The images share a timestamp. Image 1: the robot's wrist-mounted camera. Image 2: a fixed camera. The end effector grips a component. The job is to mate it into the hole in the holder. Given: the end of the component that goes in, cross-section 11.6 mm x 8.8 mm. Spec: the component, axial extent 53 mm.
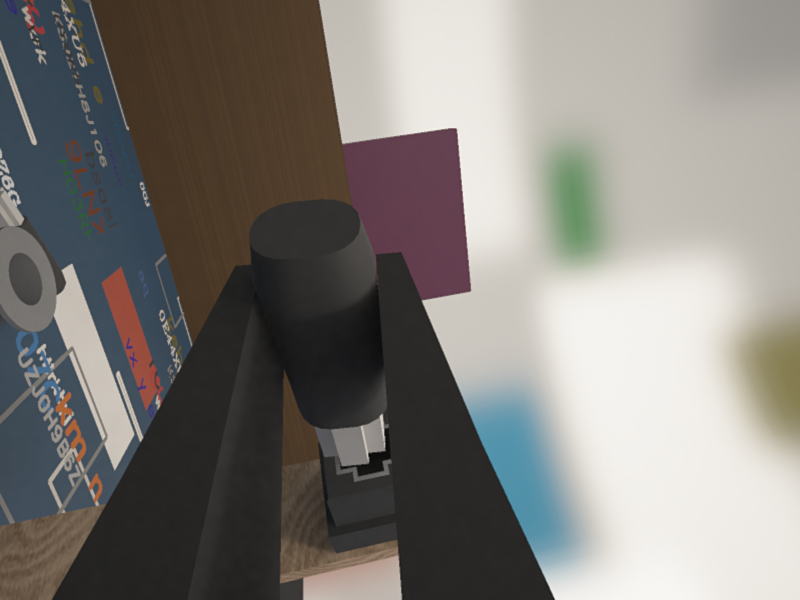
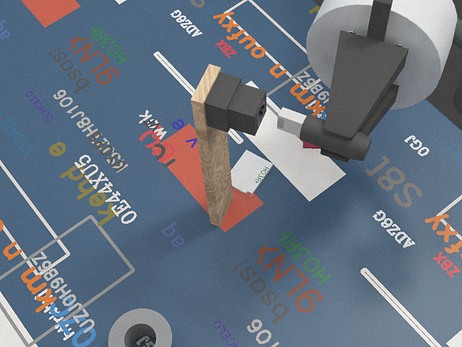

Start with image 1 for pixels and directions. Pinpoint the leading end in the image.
(354, 438)

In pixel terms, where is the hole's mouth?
(366, 448)

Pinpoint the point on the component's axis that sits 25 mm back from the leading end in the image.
(336, 362)

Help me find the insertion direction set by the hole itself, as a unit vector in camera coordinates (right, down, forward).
[0.03, 0.64, 0.77]

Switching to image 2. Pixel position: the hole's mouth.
(260, 113)

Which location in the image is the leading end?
(279, 117)

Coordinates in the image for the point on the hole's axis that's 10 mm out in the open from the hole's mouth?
(277, 118)

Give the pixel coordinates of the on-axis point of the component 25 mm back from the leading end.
(320, 132)

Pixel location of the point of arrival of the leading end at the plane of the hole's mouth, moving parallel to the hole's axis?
(262, 112)

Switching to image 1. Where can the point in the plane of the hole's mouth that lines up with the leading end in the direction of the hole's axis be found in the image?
(359, 460)

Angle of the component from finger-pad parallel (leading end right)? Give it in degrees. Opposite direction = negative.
1

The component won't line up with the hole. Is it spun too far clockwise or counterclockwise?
It's spun 7° too far clockwise.

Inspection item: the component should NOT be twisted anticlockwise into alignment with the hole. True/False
False

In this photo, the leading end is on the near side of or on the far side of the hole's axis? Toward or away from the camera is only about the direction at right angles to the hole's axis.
near side

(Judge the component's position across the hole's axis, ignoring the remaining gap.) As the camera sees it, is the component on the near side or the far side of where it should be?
the near side

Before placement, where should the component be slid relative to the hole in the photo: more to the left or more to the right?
It should be slid more to the right.

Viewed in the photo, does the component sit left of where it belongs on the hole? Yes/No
Yes

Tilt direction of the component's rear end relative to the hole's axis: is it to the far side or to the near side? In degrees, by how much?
3° to the far side

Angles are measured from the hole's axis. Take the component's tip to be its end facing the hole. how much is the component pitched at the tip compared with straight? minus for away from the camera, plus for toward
+3°

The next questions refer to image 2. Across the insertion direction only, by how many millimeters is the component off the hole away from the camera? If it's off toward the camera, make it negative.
+2.9 mm

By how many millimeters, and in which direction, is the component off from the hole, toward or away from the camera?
2.9 mm away from the camera
